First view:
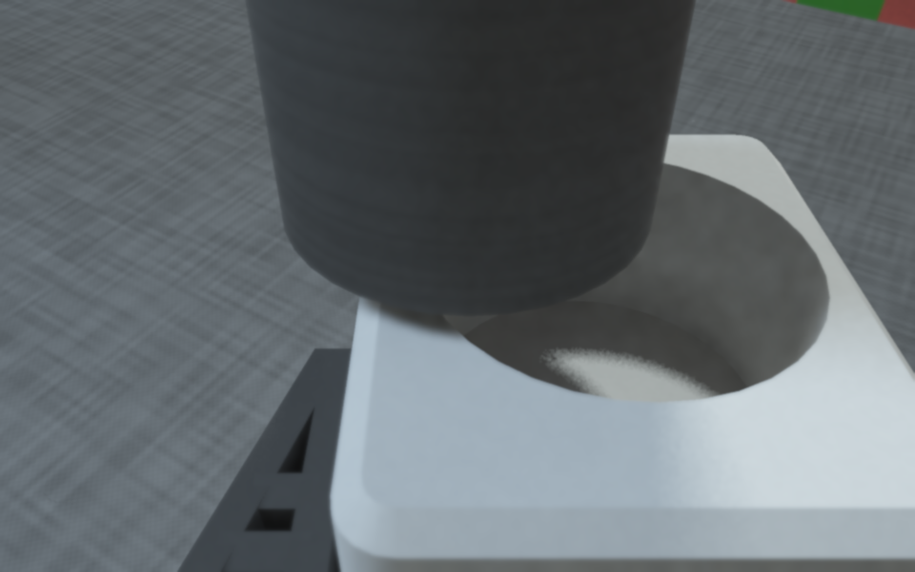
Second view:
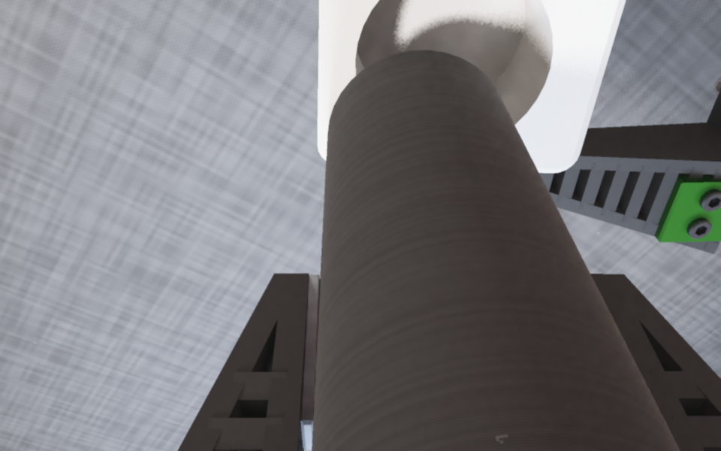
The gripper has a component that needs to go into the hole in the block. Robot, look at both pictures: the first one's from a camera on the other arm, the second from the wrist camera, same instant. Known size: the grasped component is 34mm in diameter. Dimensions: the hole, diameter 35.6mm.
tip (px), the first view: [466, 195]
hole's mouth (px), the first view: [618, 254]
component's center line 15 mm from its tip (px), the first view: [468, 37]
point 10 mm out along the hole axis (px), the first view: [635, 156]
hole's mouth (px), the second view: [453, 64]
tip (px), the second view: [416, 137]
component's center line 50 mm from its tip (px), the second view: [455, 326]
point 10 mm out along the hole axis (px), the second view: [462, 86]
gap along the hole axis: 2.7 mm
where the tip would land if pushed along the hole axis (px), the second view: [415, 131]
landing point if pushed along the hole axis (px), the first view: [466, 219]

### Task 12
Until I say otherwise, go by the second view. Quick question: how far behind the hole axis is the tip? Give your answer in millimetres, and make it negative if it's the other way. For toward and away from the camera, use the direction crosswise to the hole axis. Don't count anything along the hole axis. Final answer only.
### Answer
+10.6

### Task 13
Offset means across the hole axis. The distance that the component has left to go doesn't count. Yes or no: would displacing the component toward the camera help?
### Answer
Yes

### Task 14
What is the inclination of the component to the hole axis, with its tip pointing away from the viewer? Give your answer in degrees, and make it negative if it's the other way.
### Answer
0

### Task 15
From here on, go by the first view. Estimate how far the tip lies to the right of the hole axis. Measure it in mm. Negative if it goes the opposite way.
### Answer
-14.2

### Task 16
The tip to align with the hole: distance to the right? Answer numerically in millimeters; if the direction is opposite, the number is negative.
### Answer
+14.2
